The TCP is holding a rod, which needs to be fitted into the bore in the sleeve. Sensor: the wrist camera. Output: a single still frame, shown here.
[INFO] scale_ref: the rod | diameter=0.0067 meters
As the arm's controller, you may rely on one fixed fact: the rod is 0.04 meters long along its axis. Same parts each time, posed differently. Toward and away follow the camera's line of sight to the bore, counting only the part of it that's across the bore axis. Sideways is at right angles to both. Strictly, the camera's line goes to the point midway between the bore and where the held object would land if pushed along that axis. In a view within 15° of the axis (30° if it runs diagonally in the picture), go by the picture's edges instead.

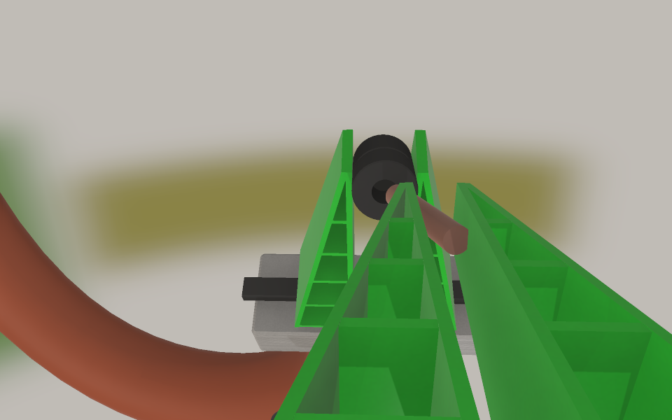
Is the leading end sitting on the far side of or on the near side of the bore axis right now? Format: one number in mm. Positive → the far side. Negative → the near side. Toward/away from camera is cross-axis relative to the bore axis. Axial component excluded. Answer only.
0.7

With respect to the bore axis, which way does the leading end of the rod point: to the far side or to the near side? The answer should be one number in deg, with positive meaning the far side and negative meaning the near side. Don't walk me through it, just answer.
8.5

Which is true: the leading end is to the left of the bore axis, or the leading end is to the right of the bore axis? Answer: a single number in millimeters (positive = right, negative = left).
3.3
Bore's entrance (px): [384, 191]

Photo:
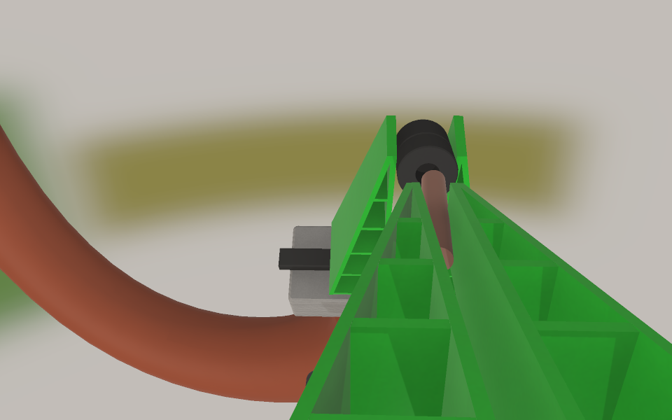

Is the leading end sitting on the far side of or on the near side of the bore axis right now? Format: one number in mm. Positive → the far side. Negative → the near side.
-6.6

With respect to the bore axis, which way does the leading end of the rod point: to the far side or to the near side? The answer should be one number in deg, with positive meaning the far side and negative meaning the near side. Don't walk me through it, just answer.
2.7
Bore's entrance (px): [427, 174]

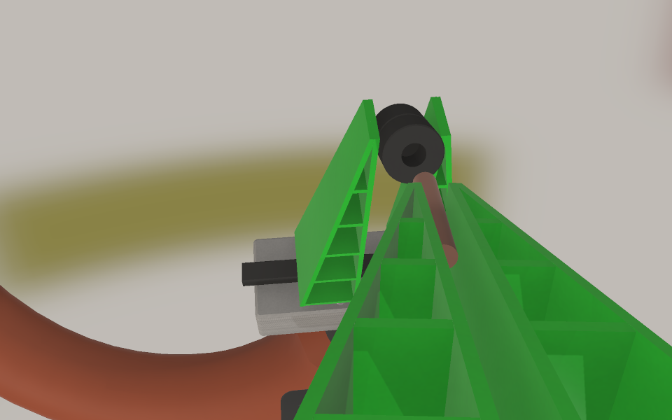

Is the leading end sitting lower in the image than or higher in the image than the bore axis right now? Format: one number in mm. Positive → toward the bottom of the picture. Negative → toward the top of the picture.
3.3

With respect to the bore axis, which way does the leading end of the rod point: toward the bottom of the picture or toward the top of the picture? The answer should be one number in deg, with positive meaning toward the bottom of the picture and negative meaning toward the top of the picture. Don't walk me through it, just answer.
-0.4
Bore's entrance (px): [413, 155]

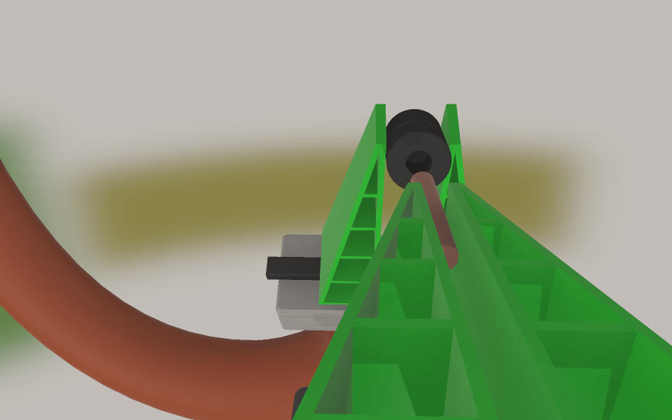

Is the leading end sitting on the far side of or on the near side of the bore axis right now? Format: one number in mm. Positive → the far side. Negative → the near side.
2.2

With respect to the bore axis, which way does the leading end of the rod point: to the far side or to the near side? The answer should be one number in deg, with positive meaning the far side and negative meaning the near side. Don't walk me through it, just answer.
-0.9

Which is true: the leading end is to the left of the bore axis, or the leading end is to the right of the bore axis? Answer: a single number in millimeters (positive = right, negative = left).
-0.5
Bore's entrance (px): [419, 162]

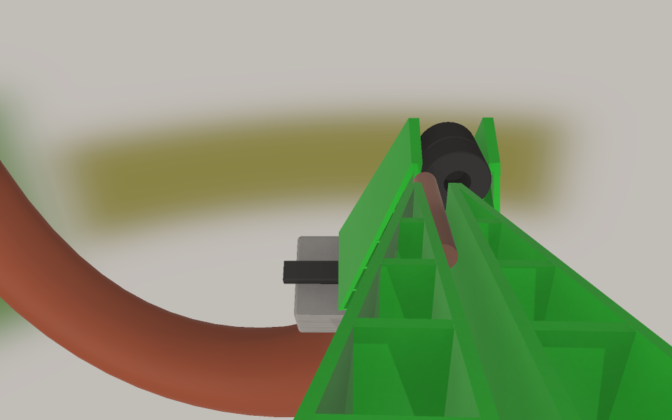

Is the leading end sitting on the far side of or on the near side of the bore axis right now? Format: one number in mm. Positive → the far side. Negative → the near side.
-3.5

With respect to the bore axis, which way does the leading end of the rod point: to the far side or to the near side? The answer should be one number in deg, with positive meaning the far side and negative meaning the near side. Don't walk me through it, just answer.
3.5

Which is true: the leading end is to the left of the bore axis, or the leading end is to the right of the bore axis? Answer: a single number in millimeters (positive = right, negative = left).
-8.8
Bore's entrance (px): [457, 183]

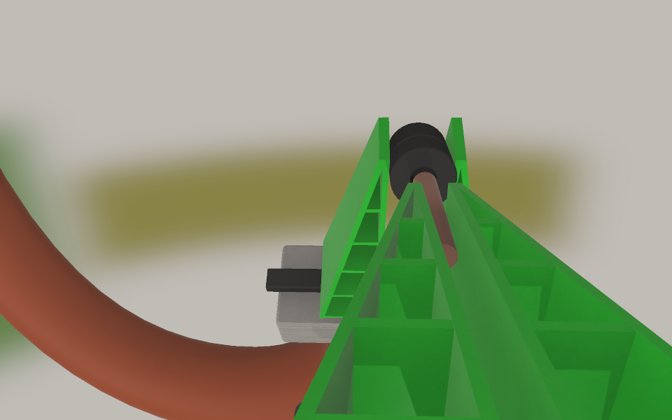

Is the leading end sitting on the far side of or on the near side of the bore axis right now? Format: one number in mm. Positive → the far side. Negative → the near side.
0.0

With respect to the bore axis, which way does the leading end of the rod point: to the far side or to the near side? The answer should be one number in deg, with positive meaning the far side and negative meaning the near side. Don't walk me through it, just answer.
0.0

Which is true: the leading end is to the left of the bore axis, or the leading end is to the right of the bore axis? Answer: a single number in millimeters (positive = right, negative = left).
0.0
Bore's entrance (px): [423, 179]

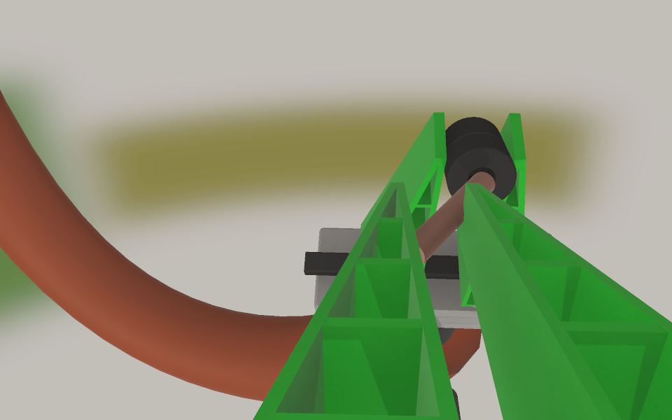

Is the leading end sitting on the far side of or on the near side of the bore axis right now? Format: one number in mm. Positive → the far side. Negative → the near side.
-0.5

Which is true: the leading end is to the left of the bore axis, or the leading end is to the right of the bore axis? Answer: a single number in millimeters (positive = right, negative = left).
0.2
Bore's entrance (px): [481, 179]

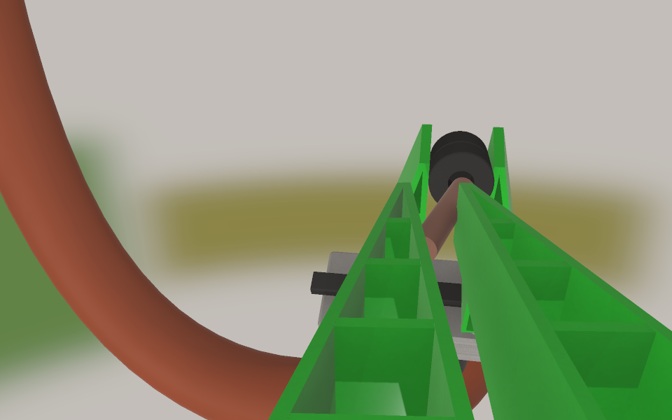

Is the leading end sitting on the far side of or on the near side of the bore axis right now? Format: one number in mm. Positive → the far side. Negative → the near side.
-2.0

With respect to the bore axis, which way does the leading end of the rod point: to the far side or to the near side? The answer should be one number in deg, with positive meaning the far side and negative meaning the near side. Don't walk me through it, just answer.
3.0

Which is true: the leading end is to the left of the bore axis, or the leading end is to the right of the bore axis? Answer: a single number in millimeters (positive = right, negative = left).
0.3
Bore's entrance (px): [461, 183]
